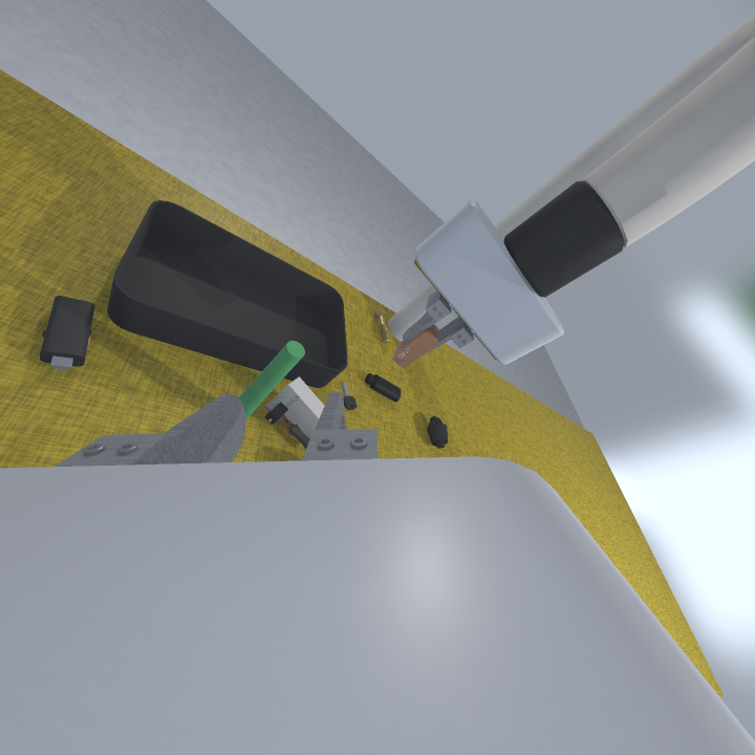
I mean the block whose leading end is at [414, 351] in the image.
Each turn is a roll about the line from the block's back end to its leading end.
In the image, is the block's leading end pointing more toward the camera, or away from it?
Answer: toward

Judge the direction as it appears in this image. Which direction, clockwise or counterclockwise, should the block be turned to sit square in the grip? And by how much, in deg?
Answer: 4 deg clockwise

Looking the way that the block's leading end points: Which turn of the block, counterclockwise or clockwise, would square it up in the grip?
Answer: counterclockwise
